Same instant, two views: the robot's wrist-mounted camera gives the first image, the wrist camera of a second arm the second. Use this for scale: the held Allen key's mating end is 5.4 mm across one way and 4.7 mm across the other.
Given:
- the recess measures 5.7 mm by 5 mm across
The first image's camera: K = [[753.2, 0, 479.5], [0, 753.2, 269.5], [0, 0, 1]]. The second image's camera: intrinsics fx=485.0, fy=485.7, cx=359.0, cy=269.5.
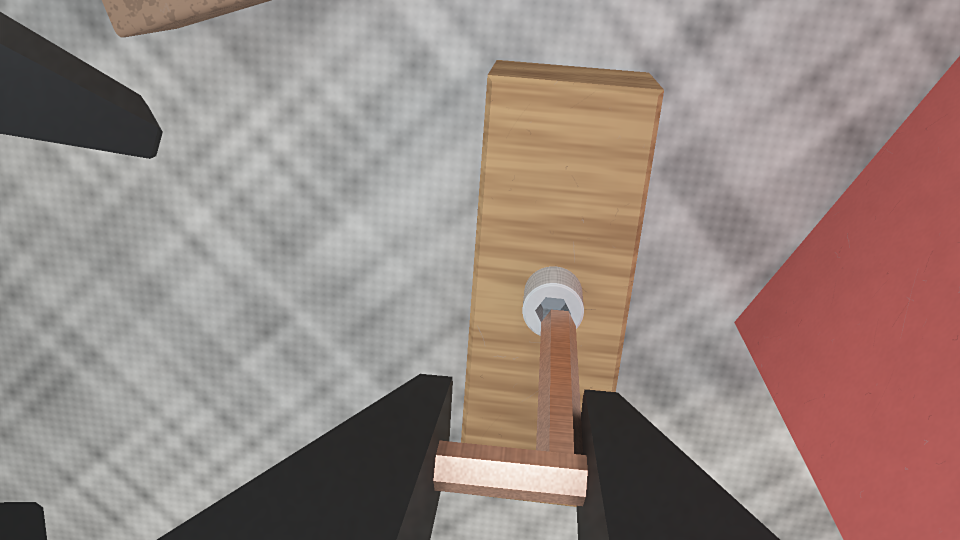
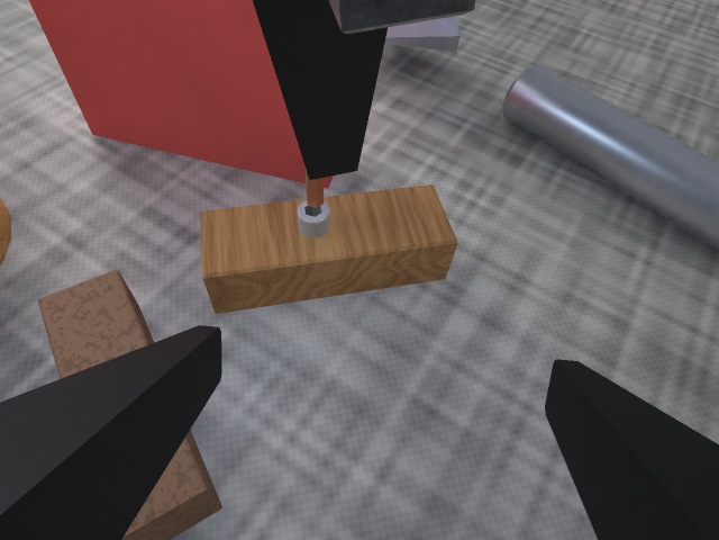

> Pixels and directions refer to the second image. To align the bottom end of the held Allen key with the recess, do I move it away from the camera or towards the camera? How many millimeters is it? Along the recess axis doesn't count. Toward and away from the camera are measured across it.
1 mm towards
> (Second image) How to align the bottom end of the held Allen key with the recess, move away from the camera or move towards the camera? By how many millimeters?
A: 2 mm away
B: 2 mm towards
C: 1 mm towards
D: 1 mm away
C
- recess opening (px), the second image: (313, 210)
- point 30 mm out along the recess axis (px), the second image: (311, 129)
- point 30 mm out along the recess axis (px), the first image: (552, 416)
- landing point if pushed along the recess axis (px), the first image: (558, 316)
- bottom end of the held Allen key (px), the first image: (558, 323)
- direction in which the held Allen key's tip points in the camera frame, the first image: [0.09, -0.37, 0.92]
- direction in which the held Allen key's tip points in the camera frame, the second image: [-0.06, 0.59, 0.81]
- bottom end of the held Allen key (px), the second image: (314, 202)
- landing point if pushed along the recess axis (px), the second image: (315, 207)
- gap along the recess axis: 2 mm
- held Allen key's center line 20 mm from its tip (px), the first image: (559, 389)
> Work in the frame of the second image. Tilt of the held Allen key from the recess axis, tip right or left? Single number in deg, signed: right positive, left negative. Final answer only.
0
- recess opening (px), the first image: (553, 312)
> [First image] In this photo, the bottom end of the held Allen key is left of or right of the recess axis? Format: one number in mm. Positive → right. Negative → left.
1
